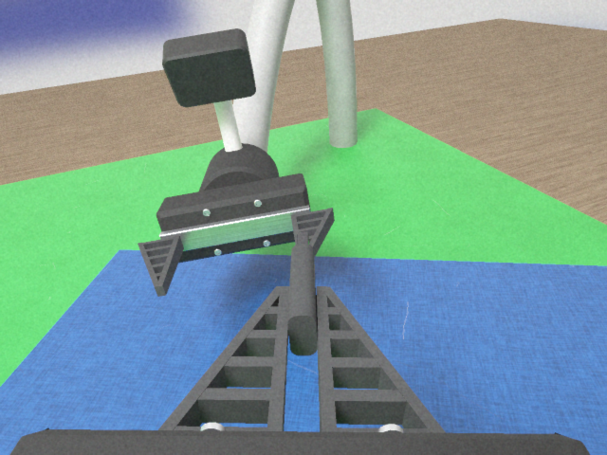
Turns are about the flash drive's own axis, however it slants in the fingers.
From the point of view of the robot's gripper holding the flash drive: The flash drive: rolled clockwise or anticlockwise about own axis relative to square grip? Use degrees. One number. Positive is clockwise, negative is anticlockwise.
-3.8

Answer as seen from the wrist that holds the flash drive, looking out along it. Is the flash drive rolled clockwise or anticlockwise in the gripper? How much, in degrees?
anticlockwise, 3.8°

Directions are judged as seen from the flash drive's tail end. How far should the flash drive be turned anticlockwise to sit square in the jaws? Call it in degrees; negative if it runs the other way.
-3.8
